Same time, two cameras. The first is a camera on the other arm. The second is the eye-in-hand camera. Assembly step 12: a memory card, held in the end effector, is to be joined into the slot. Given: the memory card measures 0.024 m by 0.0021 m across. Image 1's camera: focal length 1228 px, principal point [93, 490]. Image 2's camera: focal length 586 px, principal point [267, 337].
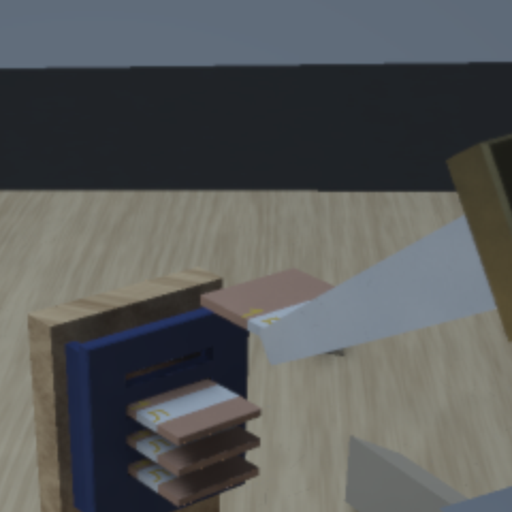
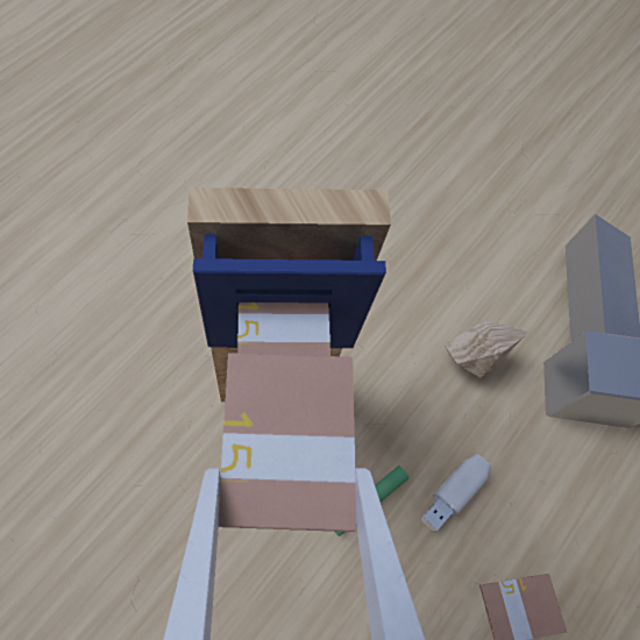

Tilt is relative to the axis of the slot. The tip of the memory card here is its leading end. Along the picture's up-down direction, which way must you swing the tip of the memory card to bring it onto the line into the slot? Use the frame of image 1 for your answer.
Downward
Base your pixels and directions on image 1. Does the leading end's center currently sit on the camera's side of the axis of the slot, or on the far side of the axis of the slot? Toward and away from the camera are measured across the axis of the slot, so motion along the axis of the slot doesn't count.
camera's side
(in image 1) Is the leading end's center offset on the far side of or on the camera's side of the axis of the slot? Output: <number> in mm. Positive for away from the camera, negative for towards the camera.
-17
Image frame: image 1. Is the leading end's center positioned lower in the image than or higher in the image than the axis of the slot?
higher
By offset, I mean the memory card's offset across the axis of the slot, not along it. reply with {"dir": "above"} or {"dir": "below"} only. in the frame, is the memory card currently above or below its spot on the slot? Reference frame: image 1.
{"dir": "above"}
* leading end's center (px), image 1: [247, 285]
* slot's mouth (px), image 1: [170, 367]
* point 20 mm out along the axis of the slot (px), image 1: [223, 396]
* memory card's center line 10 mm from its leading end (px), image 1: [278, 300]
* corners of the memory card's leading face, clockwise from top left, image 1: [200, 294], [293, 267], [293, 276], [200, 304]
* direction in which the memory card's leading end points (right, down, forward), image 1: [-0.52, -0.42, 0.74]
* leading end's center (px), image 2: [290, 356]
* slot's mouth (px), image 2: [284, 292]
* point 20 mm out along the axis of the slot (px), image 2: [285, 366]
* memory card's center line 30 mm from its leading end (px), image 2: [286, 517]
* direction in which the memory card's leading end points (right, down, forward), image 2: [0.03, -0.93, 0.36]
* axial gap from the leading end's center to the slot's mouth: 28 mm
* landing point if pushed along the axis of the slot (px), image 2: [288, 232]
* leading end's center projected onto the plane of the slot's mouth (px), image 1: [166, 250]
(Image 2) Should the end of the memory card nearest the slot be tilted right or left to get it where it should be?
left
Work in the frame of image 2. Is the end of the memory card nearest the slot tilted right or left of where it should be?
right
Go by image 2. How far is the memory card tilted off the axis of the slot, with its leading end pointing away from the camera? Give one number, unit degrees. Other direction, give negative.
-1
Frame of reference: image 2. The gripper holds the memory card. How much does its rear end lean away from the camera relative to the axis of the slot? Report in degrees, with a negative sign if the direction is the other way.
+1
